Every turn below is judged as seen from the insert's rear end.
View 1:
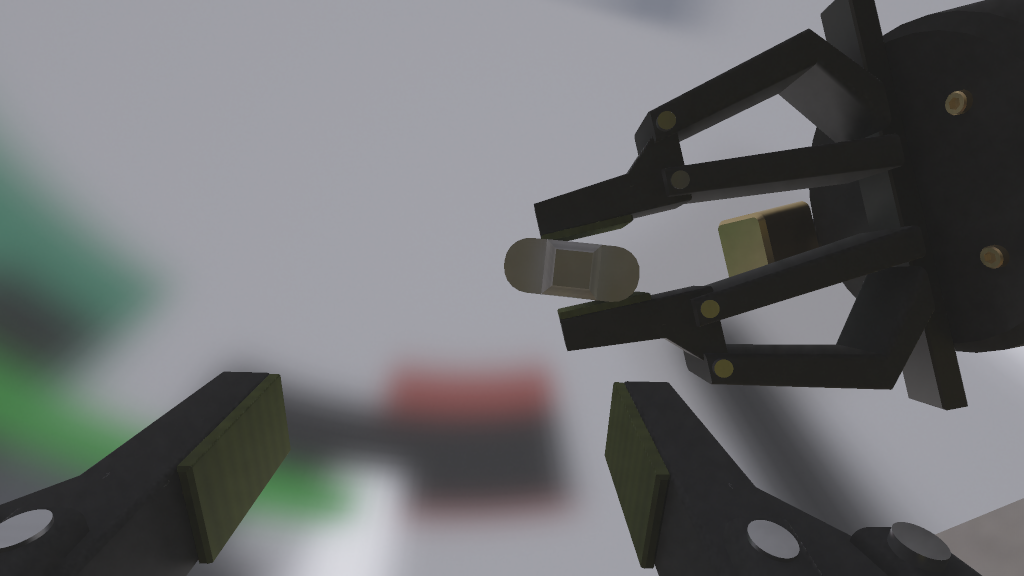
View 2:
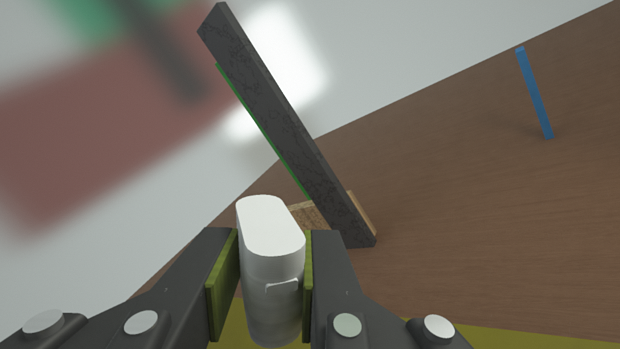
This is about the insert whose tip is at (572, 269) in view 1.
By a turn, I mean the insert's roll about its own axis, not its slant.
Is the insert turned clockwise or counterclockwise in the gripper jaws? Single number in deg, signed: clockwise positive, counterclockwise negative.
-19
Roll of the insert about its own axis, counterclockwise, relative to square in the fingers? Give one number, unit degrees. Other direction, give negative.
+19
